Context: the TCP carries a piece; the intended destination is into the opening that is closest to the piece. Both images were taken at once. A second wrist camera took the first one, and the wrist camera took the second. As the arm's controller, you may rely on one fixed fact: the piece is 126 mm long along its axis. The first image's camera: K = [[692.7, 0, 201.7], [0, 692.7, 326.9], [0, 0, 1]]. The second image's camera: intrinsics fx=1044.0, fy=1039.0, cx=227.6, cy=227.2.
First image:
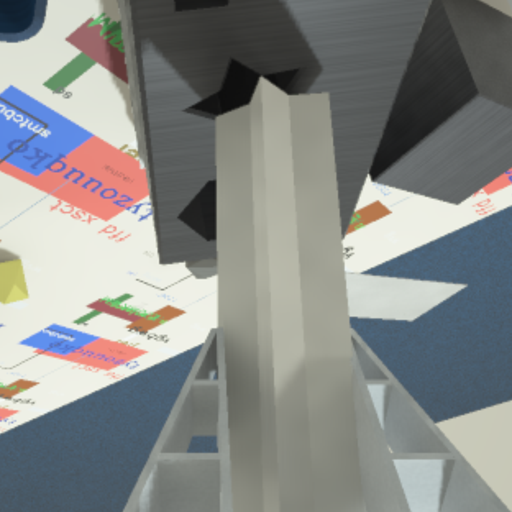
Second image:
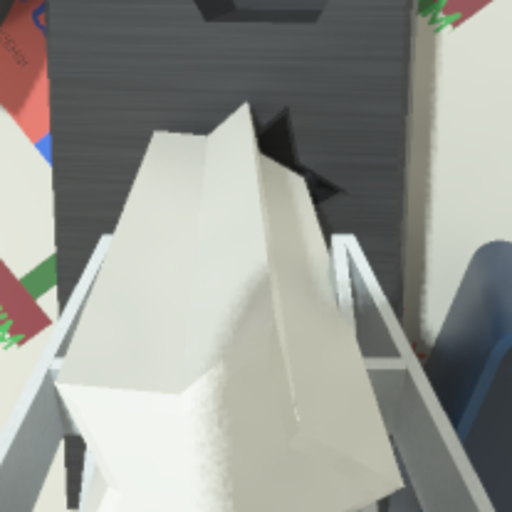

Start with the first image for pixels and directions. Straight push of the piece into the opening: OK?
Not yet. Tilt the piece's tail end 9° to the right, pivoting on its tip. Shift the piece 6.2 mm to the left and 4.7 mm toward the viewer. Then guide it straight in.
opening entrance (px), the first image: (248, 102)
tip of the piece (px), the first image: (274, 113)
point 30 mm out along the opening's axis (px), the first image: (269, 193)
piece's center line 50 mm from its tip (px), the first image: (283, 273)
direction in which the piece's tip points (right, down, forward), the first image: [0.00, -0.92, 0.40]
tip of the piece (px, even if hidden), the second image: (221, 177)
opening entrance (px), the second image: (258, 190)
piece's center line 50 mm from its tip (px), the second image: (220, 245)
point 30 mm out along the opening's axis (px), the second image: (236, 228)
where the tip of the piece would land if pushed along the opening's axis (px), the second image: (223, 174)
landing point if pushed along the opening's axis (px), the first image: (273, 107)
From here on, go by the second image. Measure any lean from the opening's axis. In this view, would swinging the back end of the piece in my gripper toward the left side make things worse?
No
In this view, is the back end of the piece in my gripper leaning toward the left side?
No
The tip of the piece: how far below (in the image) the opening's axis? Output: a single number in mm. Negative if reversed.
-3.1
